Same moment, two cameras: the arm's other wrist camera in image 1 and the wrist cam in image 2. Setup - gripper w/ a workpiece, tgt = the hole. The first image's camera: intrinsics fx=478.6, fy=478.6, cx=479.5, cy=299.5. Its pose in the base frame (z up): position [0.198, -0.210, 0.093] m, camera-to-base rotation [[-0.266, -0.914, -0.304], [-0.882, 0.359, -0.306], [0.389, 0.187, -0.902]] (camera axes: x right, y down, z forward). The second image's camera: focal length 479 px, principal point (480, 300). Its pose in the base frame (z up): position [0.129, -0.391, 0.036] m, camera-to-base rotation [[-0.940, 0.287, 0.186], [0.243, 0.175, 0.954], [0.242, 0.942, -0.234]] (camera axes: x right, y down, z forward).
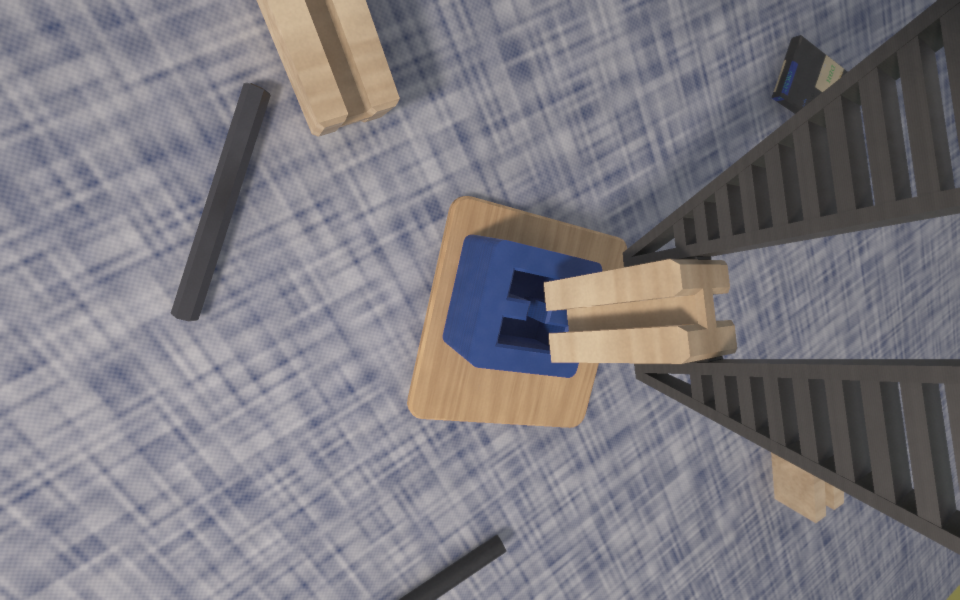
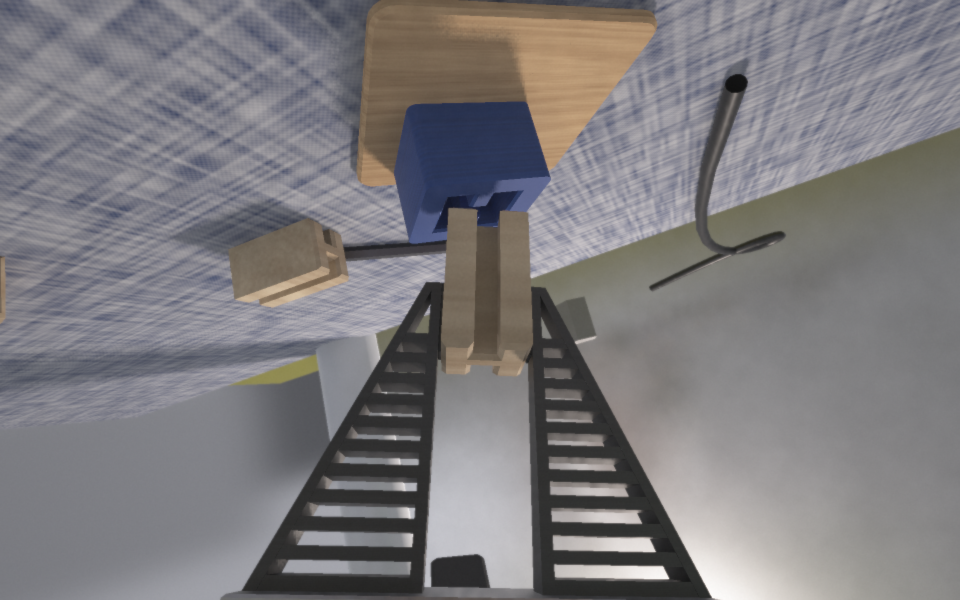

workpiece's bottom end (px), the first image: (572, 320)
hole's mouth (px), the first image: (539, 313)
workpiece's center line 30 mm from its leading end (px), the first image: (672, 311)
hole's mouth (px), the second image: (475, 212)
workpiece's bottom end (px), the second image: (485, 230)
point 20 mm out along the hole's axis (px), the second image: (492, 277)
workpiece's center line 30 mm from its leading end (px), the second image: (484, 330)
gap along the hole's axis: 8 mm
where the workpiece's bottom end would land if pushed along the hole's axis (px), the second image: (478, 203)
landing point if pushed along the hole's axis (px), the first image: (556, 313)
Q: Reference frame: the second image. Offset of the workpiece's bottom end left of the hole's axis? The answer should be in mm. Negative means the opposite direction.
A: -1
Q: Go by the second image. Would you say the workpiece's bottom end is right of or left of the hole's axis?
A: right
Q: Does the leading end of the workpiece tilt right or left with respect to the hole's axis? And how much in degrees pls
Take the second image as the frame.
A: right, 13°
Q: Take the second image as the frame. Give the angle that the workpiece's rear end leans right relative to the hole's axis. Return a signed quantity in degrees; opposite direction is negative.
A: -13
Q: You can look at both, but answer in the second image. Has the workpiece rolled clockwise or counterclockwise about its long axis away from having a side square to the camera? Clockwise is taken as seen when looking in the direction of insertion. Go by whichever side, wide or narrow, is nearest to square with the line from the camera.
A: clockwise
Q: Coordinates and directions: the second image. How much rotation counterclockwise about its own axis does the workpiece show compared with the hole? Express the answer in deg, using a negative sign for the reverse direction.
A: 11
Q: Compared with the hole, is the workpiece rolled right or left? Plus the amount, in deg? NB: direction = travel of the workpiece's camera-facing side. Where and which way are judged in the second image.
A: left, 11°
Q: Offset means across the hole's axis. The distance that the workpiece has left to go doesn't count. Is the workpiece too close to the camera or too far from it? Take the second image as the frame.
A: Too close
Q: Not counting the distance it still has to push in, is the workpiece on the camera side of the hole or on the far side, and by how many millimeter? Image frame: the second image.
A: On the camera side, 5 mm.
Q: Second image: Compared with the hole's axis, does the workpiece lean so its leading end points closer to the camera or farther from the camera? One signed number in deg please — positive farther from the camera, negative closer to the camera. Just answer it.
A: 15
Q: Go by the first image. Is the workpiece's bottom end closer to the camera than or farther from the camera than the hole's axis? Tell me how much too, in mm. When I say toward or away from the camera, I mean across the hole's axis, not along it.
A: farther, 5 mm
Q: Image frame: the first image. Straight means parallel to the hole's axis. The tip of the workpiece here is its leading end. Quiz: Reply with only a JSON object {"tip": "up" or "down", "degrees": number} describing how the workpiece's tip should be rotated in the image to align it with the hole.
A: {"tip": "up", "degrees": 19}
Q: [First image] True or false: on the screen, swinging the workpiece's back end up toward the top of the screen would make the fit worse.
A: True
